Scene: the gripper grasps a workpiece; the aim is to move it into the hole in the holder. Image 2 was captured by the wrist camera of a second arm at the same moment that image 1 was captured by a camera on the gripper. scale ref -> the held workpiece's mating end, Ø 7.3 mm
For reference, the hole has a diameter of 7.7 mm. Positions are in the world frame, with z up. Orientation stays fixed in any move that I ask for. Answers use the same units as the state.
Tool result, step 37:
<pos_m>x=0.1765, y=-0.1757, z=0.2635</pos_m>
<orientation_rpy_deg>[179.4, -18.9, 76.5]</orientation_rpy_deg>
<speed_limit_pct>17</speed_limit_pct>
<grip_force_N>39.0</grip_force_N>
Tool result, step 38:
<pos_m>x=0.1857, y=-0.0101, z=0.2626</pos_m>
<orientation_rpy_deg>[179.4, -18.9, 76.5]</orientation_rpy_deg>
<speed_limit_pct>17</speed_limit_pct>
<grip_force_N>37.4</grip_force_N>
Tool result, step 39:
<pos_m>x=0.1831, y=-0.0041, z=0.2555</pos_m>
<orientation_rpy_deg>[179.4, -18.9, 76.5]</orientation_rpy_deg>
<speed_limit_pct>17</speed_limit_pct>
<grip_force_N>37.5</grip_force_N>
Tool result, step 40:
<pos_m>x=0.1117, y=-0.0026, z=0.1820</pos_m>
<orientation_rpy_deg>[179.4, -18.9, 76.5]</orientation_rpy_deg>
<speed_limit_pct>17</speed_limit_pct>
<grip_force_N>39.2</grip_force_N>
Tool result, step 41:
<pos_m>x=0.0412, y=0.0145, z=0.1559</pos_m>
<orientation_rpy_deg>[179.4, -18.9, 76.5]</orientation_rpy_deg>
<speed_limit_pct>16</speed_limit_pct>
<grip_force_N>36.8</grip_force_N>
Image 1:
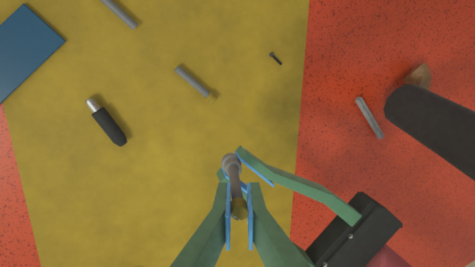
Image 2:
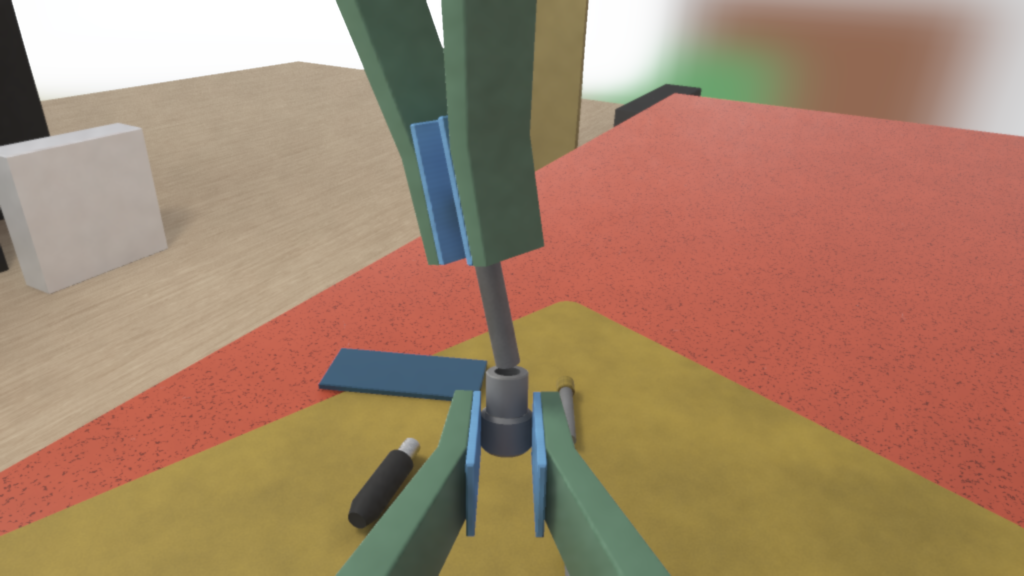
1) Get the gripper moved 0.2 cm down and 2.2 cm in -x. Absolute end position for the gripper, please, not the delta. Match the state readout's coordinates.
x=0.0192, y=0.0145, z=0.1539
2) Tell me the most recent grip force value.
36.8 N
